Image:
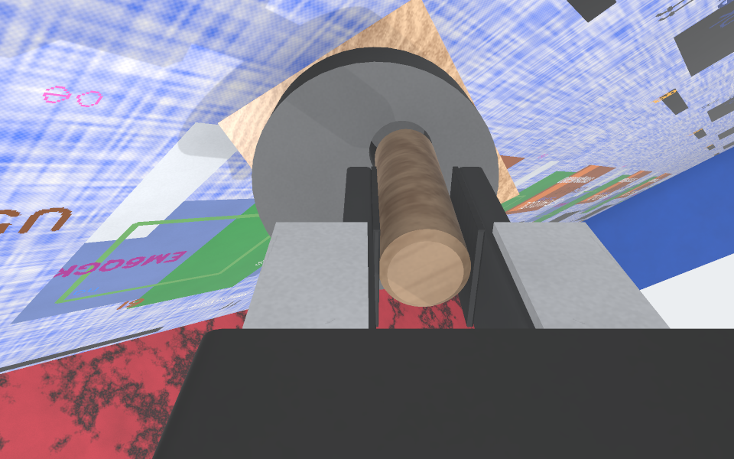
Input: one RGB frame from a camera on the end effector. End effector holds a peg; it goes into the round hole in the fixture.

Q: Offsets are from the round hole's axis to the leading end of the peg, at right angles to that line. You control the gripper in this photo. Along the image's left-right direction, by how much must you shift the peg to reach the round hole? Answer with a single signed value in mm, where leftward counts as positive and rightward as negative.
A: +0.8 mm
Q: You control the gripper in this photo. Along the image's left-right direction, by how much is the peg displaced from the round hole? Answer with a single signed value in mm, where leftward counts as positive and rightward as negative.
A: -0.8 mm
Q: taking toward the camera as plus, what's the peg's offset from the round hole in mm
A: +1.0 mm
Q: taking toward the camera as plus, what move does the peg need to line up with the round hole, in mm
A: -1.0 mm
